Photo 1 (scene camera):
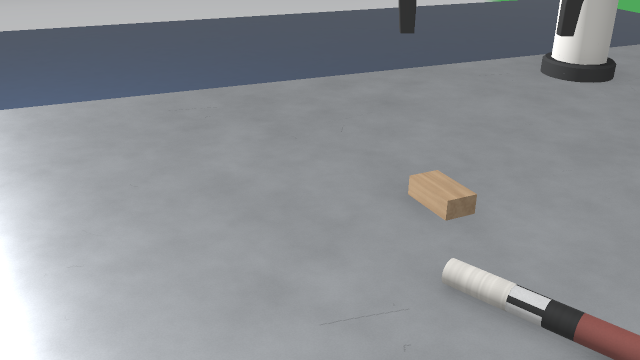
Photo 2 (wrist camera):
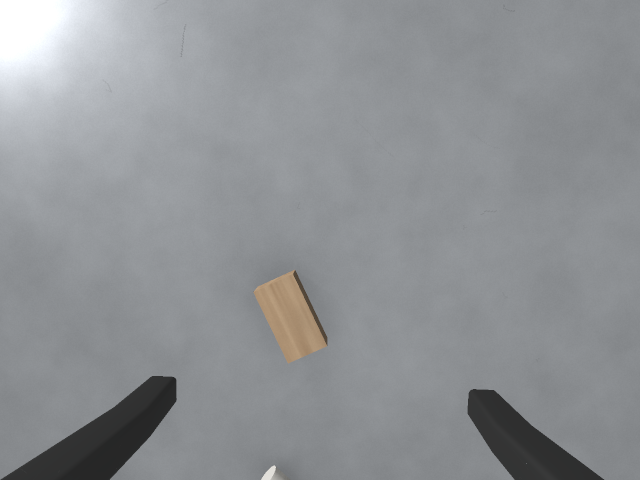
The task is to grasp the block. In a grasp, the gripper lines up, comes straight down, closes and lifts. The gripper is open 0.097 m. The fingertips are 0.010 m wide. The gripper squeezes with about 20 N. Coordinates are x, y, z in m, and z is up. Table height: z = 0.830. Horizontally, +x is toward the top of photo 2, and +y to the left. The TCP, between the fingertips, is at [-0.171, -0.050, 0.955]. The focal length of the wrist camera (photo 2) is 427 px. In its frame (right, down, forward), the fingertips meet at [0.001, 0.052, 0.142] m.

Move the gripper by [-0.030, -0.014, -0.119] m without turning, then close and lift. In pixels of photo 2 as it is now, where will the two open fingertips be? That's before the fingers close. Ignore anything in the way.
[269, 350] and [426, 357]

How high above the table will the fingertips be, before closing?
0.006 m

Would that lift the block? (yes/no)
no

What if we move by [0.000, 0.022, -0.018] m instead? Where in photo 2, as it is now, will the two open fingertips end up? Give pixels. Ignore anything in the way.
[136, 368] and [393, 379]

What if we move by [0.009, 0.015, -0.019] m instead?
[154, 345] and [412, 355]

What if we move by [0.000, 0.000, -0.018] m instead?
[193, 368] and [452, 379]

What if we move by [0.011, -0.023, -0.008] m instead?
[248, 351] and [528, 363]
